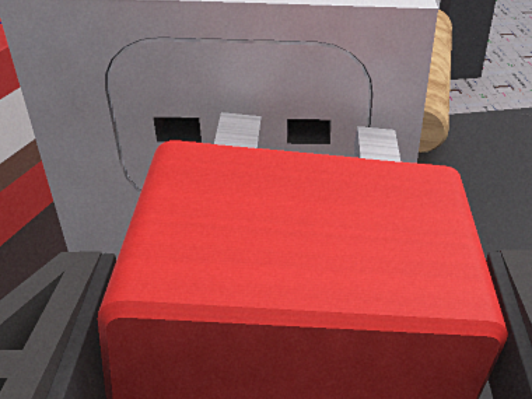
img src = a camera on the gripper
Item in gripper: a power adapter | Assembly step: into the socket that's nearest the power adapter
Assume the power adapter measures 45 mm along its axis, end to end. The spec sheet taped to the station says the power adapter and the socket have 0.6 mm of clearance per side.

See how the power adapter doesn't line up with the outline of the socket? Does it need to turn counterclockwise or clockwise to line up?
counterclockwise
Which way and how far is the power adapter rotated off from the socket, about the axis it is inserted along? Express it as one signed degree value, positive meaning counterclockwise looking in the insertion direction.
-6°
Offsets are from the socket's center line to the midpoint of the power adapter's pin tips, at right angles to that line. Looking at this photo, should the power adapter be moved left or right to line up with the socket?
It should be moved left.
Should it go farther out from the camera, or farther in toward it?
Farther out from the camera, 3.8 mm.
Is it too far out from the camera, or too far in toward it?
Too far in toward the camera, 3.8 mm.
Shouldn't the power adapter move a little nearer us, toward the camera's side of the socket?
No
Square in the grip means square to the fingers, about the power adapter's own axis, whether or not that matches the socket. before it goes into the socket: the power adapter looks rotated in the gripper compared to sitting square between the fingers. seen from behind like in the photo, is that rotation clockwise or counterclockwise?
clockwise
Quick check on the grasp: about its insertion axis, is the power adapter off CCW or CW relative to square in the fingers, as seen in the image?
CW
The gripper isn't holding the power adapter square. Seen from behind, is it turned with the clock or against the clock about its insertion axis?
It's turned with the clock.
